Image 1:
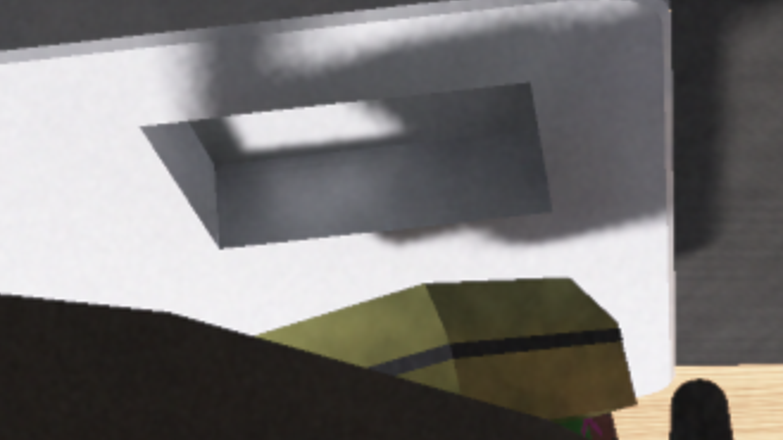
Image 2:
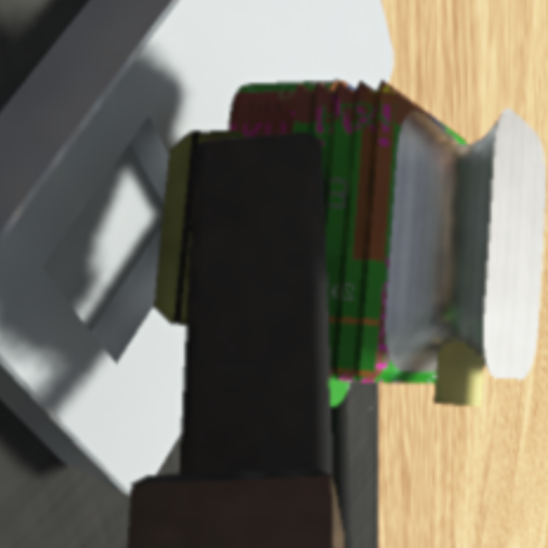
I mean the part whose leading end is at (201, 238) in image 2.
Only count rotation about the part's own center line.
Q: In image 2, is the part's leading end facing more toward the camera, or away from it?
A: away
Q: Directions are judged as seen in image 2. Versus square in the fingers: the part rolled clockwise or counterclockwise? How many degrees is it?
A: counterclockwise, 27°
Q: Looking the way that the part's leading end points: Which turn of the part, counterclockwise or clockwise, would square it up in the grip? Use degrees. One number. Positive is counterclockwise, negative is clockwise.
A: -27
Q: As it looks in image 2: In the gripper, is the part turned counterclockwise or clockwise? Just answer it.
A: counterclockwise
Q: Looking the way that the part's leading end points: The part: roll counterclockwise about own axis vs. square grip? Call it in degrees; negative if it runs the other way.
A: 27
